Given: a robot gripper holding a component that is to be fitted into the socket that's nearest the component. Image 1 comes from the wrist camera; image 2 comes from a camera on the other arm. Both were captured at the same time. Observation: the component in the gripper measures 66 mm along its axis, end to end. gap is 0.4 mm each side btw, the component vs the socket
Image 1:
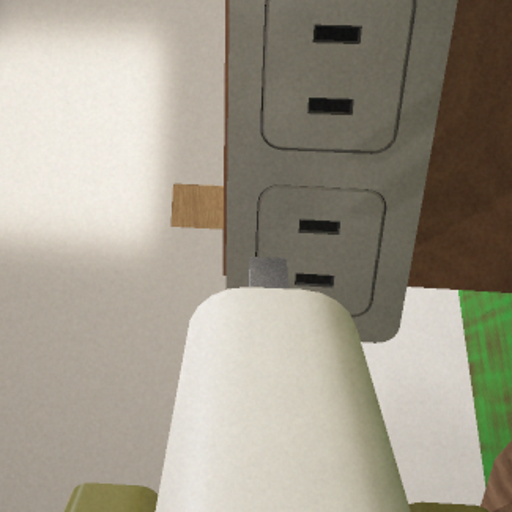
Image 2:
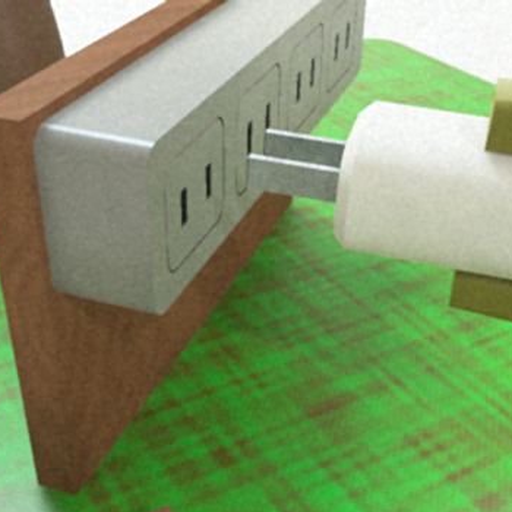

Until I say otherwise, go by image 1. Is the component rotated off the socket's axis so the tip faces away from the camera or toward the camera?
away
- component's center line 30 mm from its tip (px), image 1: (272,436)
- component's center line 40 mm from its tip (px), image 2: (462,191)
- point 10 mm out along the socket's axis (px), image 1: (321,287)
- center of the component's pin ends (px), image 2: (256,157)
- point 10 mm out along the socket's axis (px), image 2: (242,202)
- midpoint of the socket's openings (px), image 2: (196,193)
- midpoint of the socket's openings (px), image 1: (316,254)

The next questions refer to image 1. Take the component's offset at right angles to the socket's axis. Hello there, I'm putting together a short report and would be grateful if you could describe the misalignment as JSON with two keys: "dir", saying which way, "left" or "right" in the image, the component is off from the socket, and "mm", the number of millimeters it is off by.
{"dir": "left", "mm": 9.9}

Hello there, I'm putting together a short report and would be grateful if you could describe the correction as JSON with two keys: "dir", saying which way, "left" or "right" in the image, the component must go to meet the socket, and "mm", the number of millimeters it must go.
{"dir": "right", "mm": 9.9}
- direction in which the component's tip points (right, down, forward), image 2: [-0.97, -0.20, 0.17]
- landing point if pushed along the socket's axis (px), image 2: (196,147)
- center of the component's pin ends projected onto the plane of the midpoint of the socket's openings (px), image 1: (266,250)
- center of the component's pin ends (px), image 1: (266,291)

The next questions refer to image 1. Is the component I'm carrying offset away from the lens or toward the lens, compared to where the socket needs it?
It's offset toward the lens.

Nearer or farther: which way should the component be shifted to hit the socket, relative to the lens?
Farther
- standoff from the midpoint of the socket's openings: 12.6 mm

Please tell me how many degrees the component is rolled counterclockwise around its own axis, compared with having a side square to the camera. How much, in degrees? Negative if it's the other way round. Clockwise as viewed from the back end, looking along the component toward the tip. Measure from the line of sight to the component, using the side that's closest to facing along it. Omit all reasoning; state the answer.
-4

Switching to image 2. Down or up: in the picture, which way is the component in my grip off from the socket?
up

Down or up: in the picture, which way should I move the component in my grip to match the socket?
down
